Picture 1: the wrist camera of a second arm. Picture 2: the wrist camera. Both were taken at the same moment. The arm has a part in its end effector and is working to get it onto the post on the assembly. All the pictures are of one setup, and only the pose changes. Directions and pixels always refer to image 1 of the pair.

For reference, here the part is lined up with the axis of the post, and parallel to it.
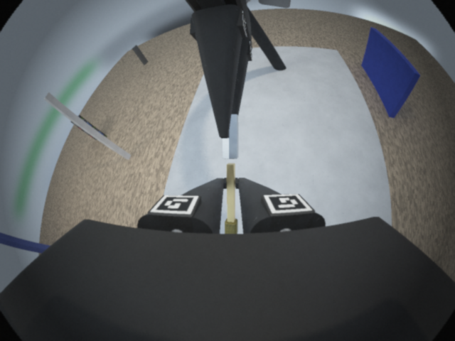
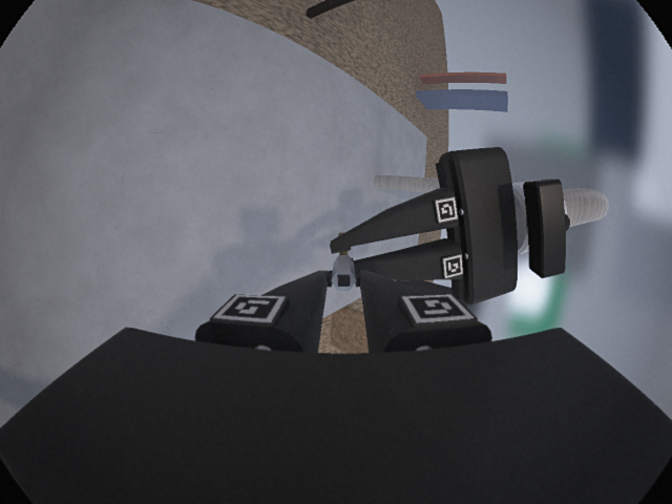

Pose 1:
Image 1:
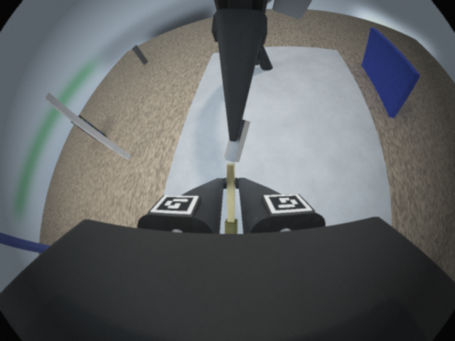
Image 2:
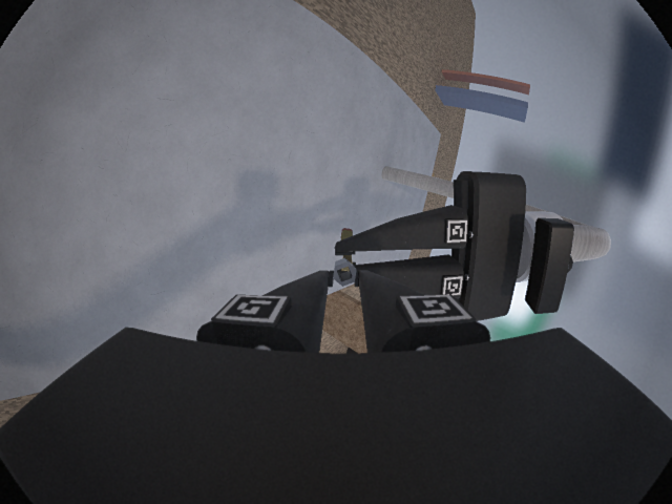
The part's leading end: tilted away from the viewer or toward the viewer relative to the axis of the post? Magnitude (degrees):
3° away
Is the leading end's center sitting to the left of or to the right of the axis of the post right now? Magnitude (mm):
1 mm right
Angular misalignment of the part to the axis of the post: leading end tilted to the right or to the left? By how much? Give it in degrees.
15° left
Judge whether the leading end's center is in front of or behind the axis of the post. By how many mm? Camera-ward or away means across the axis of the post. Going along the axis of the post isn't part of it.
3 mm behind
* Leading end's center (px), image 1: (231, 160)
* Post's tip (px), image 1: (230, 163)

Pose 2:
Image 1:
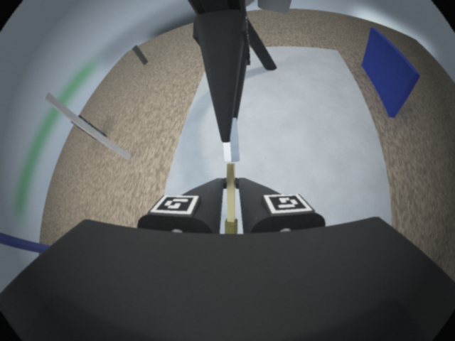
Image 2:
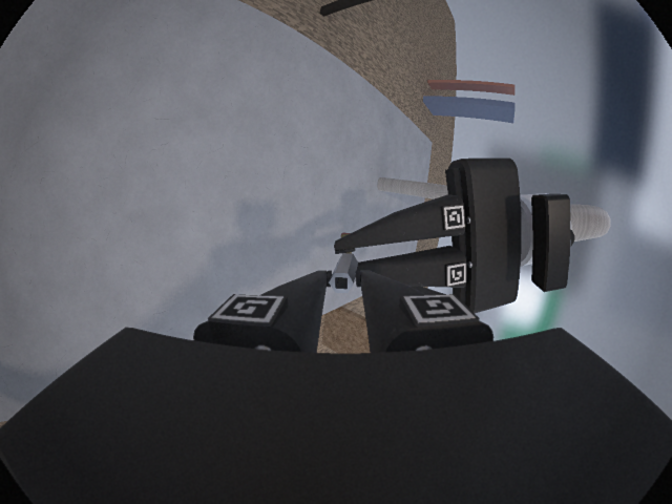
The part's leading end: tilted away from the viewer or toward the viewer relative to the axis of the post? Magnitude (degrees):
8° toward
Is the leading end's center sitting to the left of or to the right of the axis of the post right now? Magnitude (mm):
1 mm right
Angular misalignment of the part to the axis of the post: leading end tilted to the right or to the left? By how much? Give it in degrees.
4° right
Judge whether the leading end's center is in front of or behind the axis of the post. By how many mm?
0 mm
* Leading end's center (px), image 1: (232, 161)
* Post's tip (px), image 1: (230, 163)

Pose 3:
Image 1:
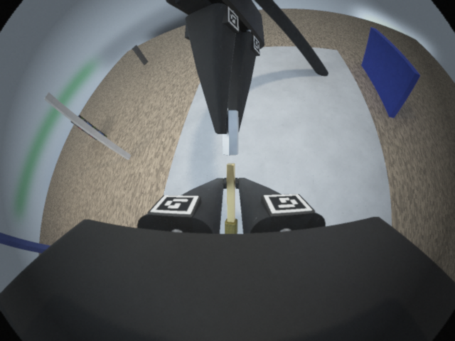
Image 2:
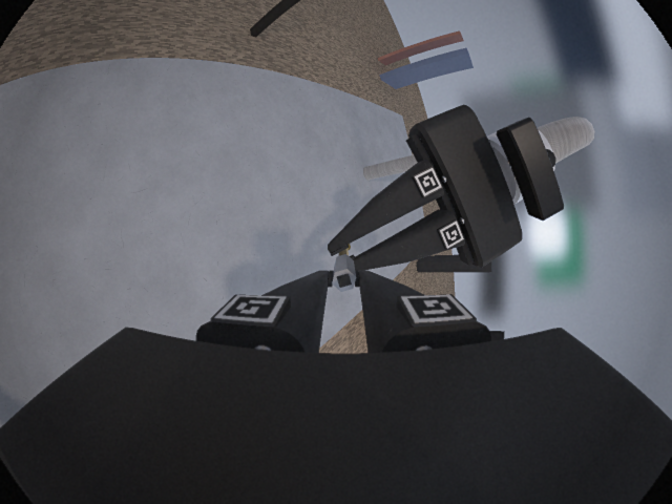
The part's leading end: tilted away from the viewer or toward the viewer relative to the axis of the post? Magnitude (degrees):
0°
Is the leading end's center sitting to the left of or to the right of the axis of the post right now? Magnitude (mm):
0 mm
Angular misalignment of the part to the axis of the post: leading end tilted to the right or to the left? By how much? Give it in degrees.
0°
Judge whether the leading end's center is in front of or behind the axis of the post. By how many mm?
0 mm
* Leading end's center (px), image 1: (230, 154)
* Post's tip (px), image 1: (230, 163)

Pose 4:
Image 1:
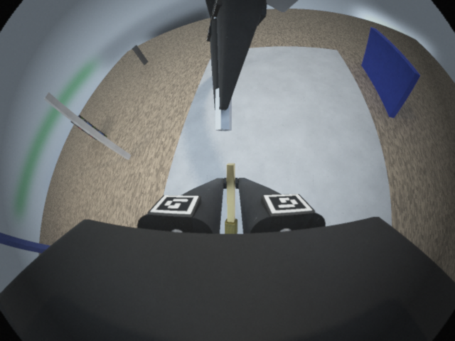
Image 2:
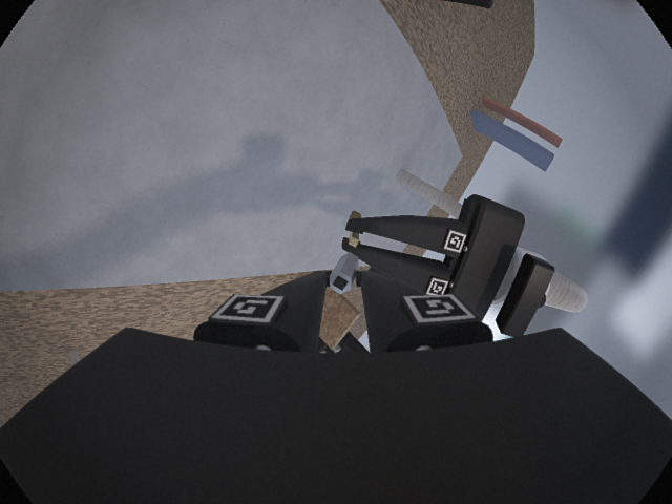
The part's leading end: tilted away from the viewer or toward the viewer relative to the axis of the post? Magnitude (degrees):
7° toward
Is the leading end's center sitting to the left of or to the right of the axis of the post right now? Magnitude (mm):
5 mm left
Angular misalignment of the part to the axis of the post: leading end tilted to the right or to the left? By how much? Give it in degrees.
1° left
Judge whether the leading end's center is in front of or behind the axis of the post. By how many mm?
1 mm behind
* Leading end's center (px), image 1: (223, 130)
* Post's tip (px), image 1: (230, 163)

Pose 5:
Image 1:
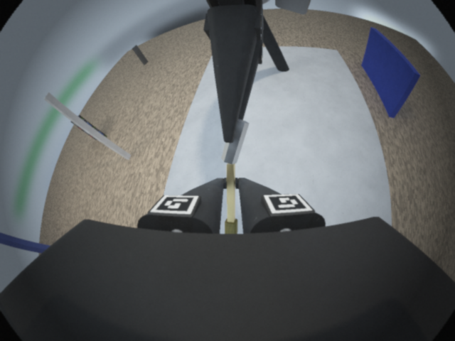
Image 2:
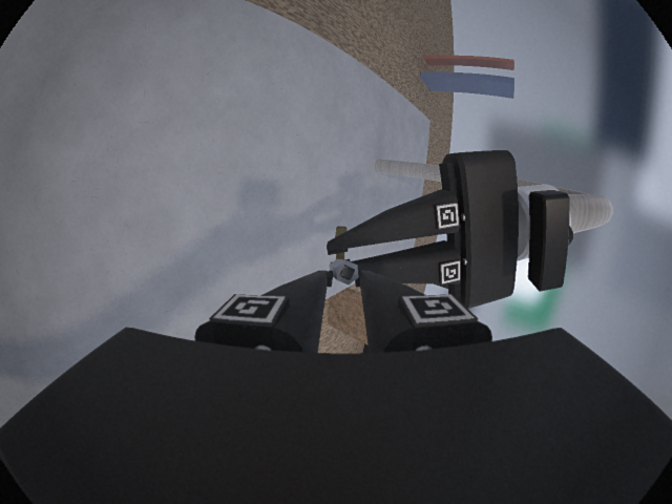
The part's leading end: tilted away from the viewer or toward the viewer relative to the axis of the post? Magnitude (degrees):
13° away
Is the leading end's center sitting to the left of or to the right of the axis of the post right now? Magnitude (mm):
2 mm left
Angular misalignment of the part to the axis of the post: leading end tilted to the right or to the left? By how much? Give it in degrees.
16° left
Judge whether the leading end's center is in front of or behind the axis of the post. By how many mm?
2 mm behind
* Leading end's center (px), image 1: (228, 160)
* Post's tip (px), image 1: (230, 163)
